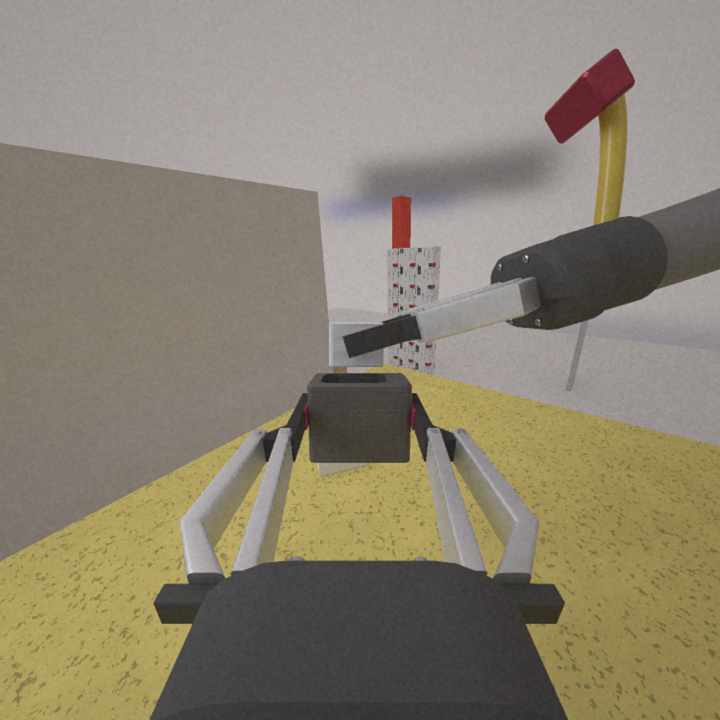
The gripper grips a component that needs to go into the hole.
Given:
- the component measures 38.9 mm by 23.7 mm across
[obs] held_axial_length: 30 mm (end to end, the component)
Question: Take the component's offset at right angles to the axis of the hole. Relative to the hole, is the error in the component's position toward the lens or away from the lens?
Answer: Away from the lens
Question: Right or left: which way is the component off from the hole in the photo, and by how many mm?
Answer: Right, 1.5 mm
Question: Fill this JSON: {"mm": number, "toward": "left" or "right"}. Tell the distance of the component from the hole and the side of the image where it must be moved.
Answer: {"mm": 1.5, "toward": "left"}
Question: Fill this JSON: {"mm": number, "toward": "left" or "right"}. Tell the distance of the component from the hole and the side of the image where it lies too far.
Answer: {"mm": 1.5, "toward": "right"}
